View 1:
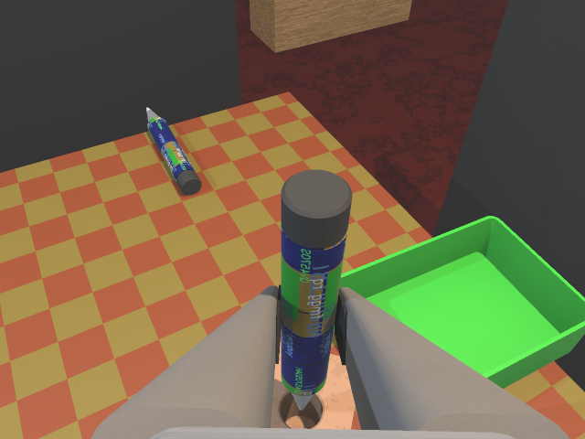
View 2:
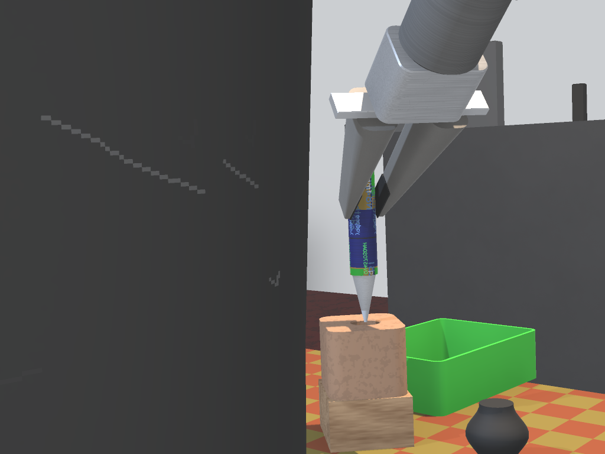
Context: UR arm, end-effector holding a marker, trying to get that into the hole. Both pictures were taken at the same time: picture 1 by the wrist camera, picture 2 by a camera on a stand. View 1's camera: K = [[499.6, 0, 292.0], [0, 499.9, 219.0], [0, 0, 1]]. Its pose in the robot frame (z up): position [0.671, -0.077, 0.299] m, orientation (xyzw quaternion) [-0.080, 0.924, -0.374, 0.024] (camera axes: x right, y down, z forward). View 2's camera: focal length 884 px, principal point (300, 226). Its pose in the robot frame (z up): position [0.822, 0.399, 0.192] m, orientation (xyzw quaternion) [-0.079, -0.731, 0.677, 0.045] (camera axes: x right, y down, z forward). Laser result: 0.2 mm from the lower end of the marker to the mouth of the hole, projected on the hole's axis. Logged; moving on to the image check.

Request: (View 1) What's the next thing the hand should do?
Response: It's lined up and straight, so push it straight in.
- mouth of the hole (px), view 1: (301, 408)
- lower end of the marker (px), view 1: (301, 408)
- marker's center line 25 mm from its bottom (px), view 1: (303, 382)
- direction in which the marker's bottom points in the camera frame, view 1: [-0.02, 0.70, 0.72]
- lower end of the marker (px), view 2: (365, 322)
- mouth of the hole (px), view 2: (365, 322)
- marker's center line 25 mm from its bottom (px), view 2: (364, 285)
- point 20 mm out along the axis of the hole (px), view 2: (364, 292)
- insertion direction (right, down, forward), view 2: [0.04, 1.00, 0.08]
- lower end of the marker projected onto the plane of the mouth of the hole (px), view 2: (365, 322)
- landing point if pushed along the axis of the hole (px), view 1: (301, 408)

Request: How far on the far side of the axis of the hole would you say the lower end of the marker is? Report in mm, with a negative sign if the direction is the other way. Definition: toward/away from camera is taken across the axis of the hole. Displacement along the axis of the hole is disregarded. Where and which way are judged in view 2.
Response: 0
